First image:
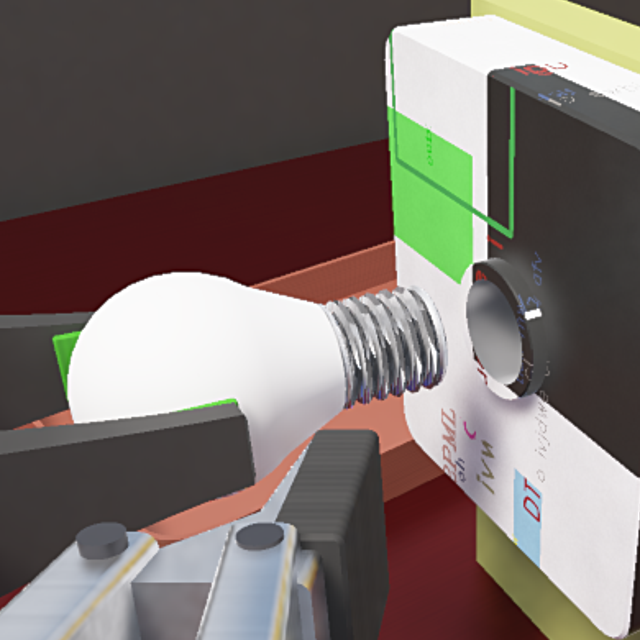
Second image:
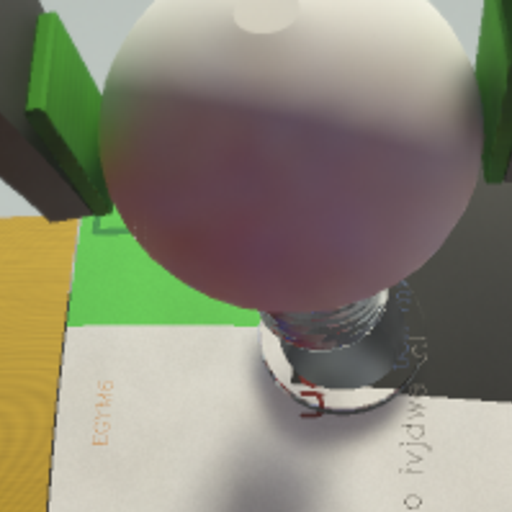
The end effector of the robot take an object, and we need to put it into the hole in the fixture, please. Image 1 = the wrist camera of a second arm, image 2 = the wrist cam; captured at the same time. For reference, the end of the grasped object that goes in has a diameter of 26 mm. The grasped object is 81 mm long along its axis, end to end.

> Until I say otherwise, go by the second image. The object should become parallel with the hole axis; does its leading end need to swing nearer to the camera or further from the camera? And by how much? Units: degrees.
Further, 1°

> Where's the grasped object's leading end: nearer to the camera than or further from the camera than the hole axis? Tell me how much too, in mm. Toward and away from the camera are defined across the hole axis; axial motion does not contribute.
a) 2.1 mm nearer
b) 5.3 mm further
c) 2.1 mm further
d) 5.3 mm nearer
c

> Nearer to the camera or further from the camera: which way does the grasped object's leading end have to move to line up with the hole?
Nearer

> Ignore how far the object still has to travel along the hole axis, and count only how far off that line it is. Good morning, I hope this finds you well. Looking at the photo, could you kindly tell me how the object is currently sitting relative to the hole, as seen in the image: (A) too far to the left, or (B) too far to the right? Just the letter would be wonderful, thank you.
A

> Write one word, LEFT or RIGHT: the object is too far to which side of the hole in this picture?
LEFT

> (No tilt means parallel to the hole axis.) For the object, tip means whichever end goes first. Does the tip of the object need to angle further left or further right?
Further left

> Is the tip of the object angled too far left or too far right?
Too far right
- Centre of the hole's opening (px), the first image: [493, 332]
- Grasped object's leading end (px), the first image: [426, 335]
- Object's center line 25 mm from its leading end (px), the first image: [328, 357]
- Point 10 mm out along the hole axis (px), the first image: [458, 342]
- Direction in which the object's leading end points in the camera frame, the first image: [0.86, -0.25, 0.44]
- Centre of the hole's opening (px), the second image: [342, 329]
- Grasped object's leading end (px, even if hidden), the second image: [322, 292]
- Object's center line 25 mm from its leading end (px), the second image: [311, 234]
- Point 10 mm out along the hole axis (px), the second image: [342, 313]
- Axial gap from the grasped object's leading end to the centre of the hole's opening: 16.5 mm
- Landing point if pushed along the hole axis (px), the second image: [323, 321]
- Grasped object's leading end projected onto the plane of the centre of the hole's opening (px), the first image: [484, 319]

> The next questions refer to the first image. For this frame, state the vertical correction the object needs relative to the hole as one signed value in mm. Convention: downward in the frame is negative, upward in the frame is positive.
-3.7 mm

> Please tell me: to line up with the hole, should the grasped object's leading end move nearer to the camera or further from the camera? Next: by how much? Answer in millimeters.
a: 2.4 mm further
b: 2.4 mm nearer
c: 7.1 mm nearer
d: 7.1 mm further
b

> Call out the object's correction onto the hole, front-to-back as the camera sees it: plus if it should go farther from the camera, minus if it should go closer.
-2.4 mm
